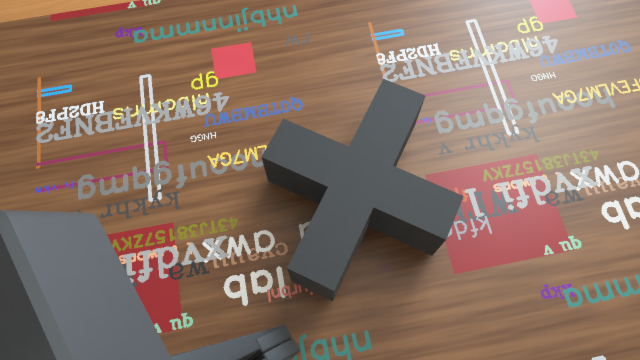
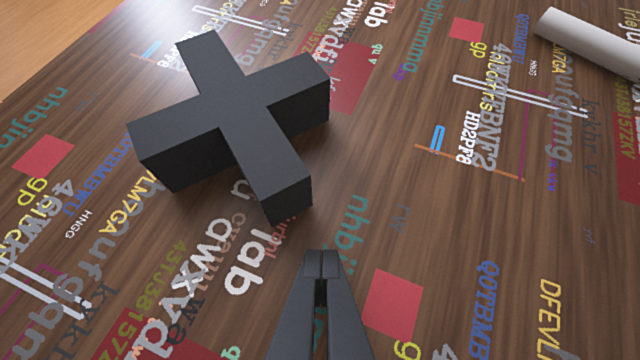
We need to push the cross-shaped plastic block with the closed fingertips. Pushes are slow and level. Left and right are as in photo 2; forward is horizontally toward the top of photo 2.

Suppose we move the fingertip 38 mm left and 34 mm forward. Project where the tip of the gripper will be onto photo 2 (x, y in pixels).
(241, 188)

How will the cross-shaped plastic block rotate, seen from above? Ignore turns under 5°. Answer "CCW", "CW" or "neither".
CW

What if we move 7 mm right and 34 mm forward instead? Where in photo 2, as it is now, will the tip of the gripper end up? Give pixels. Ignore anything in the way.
(337, 188)

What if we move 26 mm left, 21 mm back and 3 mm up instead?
(252, 317)
